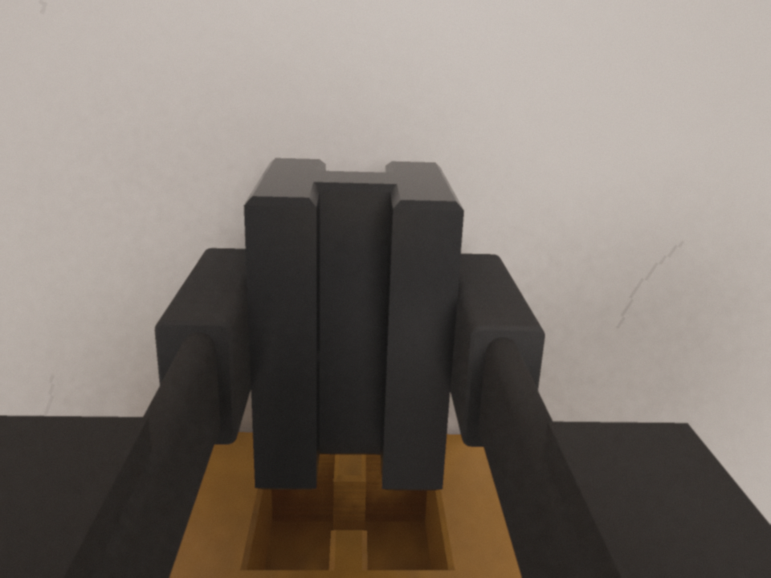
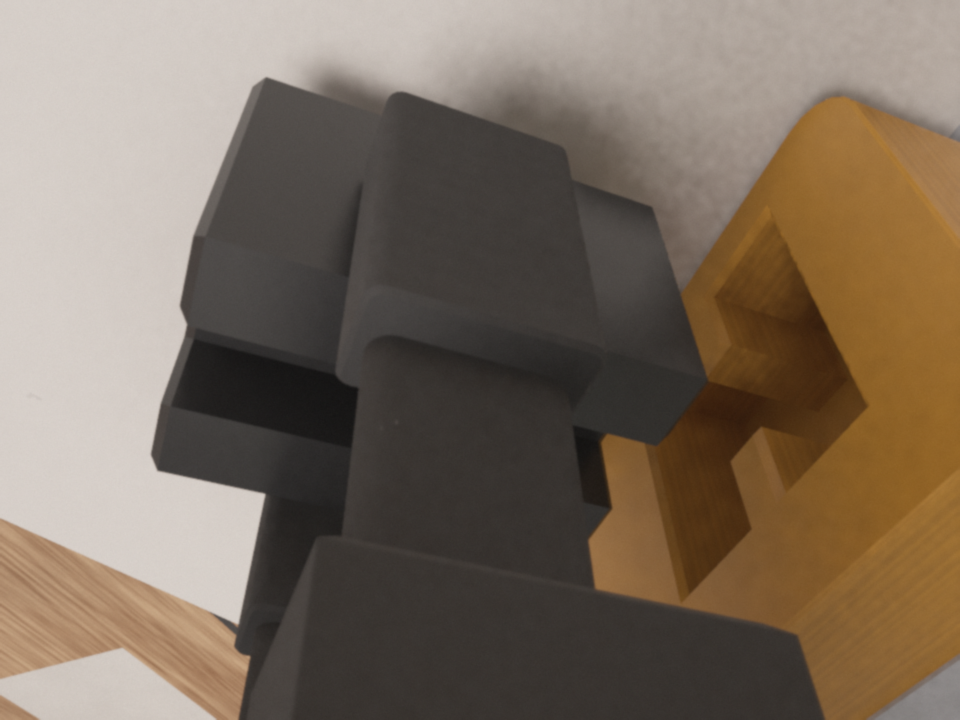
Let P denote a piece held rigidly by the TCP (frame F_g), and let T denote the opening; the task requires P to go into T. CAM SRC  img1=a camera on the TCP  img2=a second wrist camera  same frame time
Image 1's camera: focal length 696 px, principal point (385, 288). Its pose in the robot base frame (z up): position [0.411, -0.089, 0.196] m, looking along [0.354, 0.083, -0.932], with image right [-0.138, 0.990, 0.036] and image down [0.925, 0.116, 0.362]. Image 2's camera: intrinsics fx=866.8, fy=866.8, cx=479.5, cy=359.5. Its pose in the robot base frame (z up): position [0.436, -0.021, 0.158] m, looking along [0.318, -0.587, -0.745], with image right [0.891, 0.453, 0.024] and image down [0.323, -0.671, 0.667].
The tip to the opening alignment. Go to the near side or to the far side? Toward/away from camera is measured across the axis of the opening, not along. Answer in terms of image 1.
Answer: Far side
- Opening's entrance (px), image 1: (349, 501)
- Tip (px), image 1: (350, 441)
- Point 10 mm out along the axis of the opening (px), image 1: (350, 461)
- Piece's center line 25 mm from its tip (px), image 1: (352, 327)
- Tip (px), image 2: (620, 381)
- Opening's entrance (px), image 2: (724, 399)
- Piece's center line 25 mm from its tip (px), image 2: (438, 331)
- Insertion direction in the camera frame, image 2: [0.93, 0.25, 0.26]
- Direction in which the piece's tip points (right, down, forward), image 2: [0.93, 0.25, 0.26]
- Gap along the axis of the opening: 16.3 mm
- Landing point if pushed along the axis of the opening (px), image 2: (728, 411)
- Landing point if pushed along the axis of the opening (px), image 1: (348, 507)
